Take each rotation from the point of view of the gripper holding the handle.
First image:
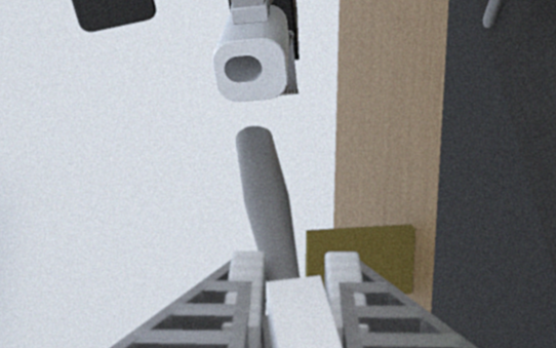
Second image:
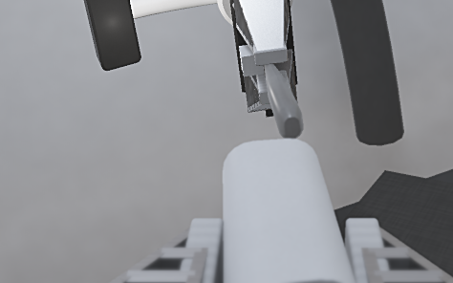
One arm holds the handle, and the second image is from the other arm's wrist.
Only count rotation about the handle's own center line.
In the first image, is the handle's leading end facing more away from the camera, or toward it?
away
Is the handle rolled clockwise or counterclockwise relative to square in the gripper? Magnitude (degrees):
0°
